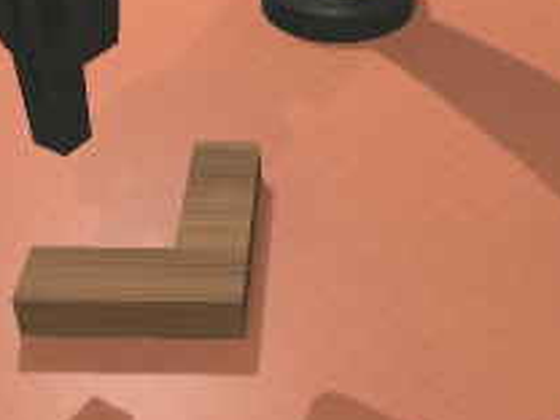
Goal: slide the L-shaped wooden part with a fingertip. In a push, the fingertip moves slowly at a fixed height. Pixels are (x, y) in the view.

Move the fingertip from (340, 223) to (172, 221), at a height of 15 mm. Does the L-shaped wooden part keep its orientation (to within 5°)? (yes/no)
no
